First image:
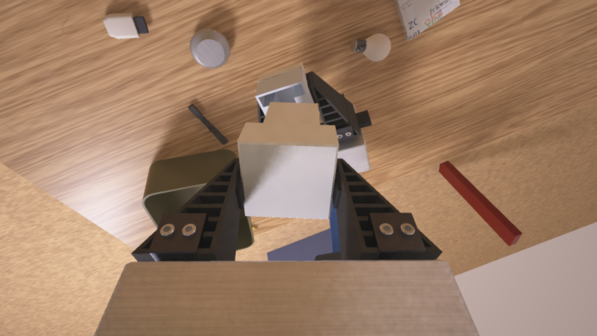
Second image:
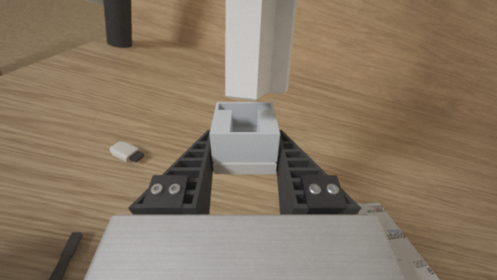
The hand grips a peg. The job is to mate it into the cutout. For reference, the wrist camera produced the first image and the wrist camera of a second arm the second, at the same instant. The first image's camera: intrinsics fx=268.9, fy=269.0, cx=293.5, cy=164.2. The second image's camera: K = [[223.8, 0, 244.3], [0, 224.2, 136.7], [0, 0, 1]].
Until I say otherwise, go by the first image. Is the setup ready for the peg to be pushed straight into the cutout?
No. Swing the peg's rear end 3 degrees right and 14 degrees farther from the camera, pivoting on its tip. Twist it 20 degrees counterclockwise, as seen from its rear end. Move the peg 4.8 mm left and 2.1 mm closer to the camera. Then slide it straight in.
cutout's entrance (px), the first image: (287, 109)
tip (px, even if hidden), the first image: (293, 124)
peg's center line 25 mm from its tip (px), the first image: (292, 139)
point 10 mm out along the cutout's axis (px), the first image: (287, 116)
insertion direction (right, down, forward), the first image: [-0.01, -0.72, 0.69]
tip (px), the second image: (251, 94)
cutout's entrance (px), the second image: (244, 116)
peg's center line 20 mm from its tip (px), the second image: (253, 55)
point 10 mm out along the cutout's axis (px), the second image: (244, 101)
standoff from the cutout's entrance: 16.2 mm
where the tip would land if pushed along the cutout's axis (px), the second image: (251, 119)
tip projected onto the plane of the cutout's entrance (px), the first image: (293, 111)

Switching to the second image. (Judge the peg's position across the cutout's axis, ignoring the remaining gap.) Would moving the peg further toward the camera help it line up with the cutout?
No
